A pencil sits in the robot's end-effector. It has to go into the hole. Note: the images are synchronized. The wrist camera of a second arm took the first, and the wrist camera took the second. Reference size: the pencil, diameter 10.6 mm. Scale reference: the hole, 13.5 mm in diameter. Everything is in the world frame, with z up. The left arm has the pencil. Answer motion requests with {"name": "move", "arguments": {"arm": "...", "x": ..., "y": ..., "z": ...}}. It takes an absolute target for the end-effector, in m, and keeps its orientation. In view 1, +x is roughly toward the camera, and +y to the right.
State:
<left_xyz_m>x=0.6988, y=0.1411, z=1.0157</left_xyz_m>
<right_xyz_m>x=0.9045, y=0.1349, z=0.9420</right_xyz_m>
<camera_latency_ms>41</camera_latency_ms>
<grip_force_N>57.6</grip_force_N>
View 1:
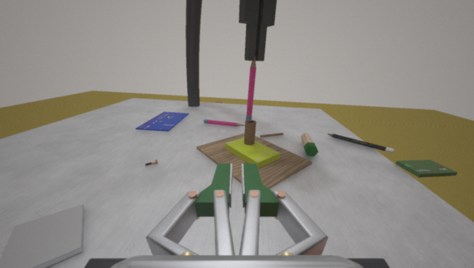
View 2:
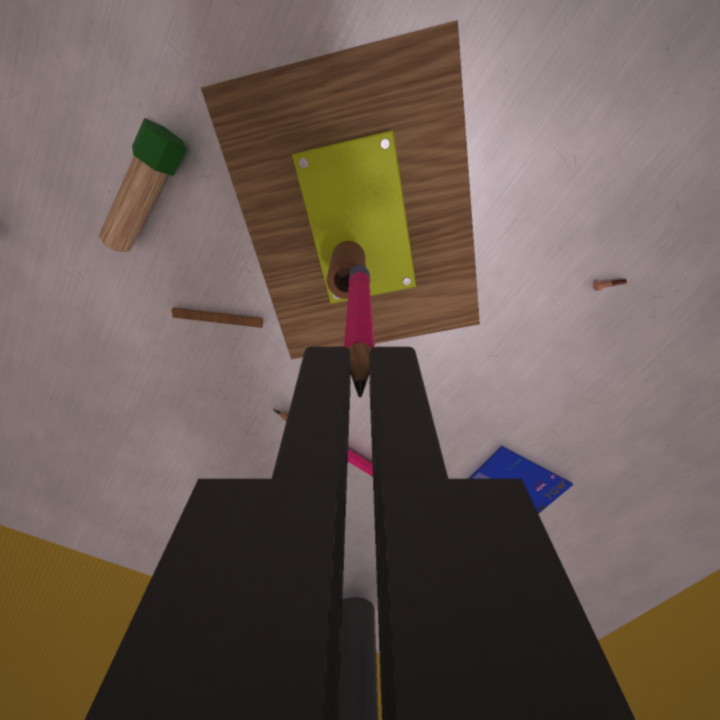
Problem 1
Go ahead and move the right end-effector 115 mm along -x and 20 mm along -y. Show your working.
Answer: Now at x=0.9045, y=0.1349, z=0.9420
Move by x=-0.1150, y=-0.0200, z=0.0000
x: 0.9045 - 0.1150 = 0.7895
y: 0.1349 - 0.0200 = 0.1149
z: 0.9420 + 0.0000 = 0.9420
Answer: {"name": "move", "arguments": {"arm": "right", "x": 0.7895, "y": 0.1149, "z": 0.9420}}
